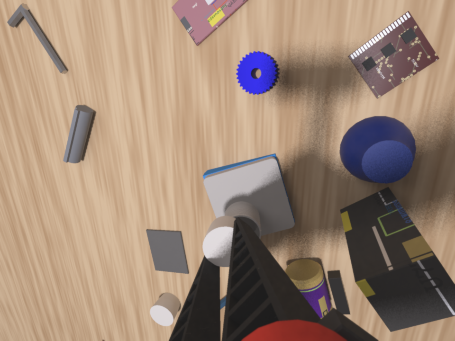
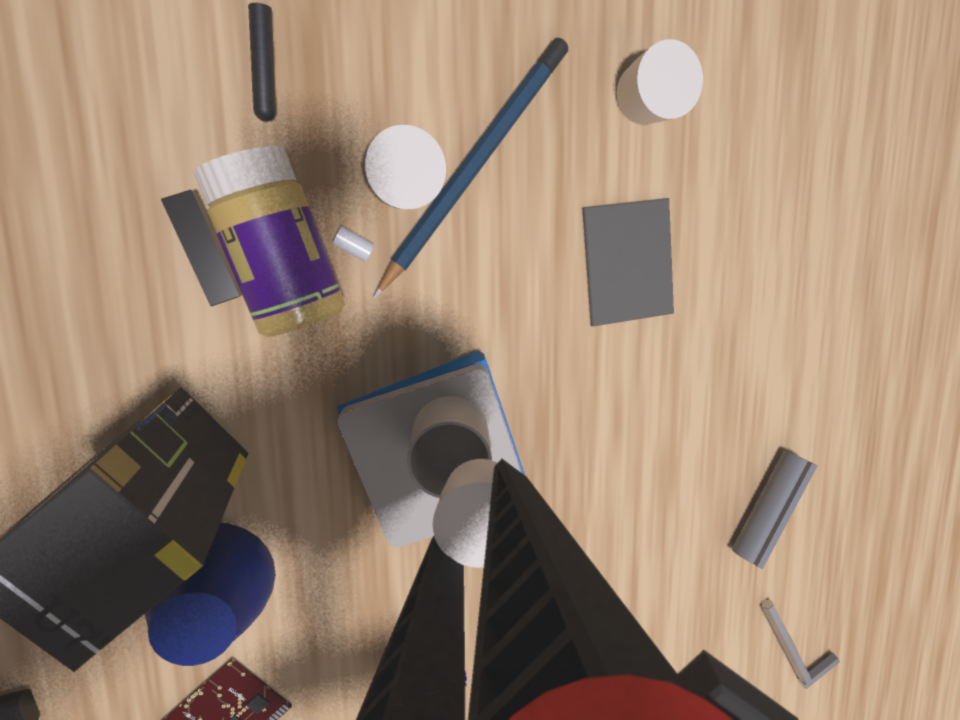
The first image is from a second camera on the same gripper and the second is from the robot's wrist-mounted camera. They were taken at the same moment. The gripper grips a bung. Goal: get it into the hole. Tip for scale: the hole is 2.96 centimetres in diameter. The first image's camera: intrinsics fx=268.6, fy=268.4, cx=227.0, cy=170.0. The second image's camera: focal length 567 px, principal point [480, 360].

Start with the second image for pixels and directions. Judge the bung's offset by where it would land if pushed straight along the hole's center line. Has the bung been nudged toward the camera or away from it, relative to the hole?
Away from it
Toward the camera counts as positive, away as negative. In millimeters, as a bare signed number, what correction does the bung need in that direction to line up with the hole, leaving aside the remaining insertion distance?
7.3
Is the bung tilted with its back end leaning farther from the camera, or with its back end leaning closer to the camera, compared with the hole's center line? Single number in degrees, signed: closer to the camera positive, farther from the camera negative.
0
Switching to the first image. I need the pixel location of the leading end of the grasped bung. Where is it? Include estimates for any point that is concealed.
[226, 231]
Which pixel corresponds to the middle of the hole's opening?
[241, 233]
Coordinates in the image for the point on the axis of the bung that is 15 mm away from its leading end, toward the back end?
[225, 241]
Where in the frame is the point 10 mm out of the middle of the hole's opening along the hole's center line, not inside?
[241, 239]
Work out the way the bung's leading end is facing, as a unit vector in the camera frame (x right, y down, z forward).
[0.02, -0.26, 0.97]
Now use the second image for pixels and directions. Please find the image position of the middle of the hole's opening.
[449, 461]
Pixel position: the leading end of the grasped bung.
[481, 491]
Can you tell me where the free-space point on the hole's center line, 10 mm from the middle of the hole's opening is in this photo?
[449, 473]
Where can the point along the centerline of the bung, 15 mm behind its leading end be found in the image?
[480, 513]
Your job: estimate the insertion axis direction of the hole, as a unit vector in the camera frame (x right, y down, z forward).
[-0.03, -0.26, 0.97]
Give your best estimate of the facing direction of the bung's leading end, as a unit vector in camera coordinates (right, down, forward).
[0.02, -0.26, 0.97]
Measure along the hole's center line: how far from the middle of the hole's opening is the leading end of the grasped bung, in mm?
10.9 mm
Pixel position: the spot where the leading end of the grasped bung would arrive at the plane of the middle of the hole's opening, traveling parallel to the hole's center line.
[480, 478]
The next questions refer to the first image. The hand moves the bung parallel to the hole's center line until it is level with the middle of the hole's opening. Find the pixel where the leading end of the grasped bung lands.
[227, 224]
